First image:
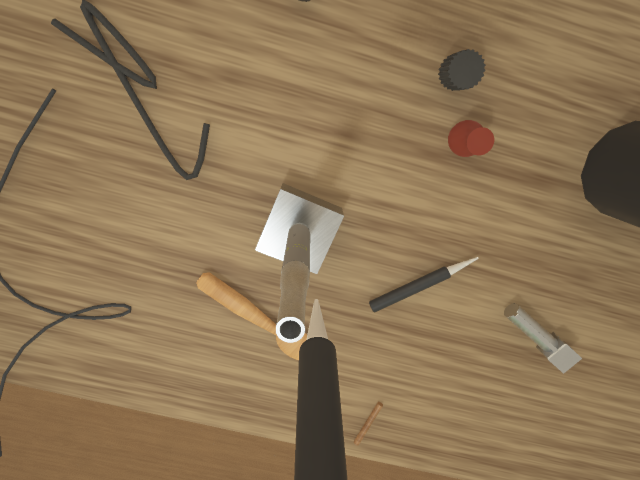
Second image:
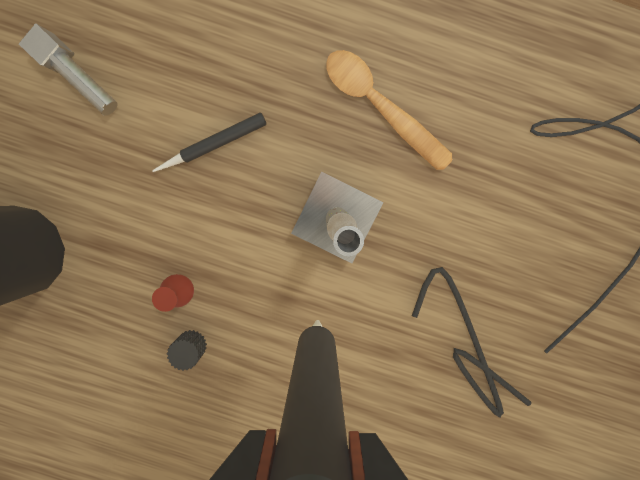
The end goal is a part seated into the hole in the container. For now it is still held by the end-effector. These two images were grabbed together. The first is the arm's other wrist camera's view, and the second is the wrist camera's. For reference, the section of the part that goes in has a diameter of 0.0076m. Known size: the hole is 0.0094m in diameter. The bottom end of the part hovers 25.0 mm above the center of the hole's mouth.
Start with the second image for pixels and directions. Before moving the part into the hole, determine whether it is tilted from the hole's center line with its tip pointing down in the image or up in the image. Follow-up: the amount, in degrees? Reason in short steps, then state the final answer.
Tip at (317, 321)
50 mm back along its center line: (315, 372)
If it were straight, that would be at (314, 391)
The difference has a component of 18.8 px up in the image
At about 4.13 px/mm, that's 18.8 / 4.13 = 4.6 mm
Its rear end leans asin(4.6 / 50) = 5° that way, so its tip points down in the image
So: 5 deg down

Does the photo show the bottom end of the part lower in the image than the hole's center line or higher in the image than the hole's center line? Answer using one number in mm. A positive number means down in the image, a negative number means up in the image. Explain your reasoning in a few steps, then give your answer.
Tip at (317, 321), hole at (348, 241)
Gap along the axis ≈ 25.0 mm
Pushed straight in, it lands at (318, 302)
Its miss has a component of 61.7 px down in the image
Scale that way ≈ 2.4 px/mm
Offset = 61.7 / 2.4 = 25.7 mm
So: 25.7
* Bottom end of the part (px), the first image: (316, 300)
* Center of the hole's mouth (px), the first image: (290, 329)
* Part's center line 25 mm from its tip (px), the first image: (317, 346)
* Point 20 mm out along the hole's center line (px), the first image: (287, 357)
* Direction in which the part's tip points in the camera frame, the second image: [0.02, -0.02, 1.00]
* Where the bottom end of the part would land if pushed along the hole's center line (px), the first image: (315, 273)

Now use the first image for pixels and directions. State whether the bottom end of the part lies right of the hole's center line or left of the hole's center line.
Right
